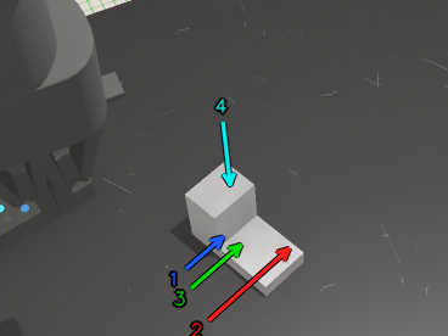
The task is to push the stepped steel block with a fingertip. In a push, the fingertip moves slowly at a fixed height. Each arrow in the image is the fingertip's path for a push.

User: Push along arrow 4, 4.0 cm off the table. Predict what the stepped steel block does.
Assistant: It slides along with almost no turn.
